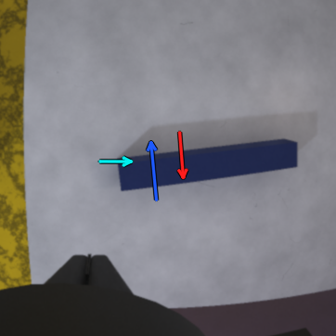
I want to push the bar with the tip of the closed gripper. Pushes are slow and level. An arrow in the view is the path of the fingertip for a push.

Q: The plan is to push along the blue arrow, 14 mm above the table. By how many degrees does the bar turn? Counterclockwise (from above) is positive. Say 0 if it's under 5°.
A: -25

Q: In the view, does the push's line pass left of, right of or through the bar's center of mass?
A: Left of it

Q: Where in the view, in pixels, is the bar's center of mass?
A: [211, 162]

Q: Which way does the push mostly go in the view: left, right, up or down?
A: up

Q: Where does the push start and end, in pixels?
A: From [156, 199] to [151, 142]
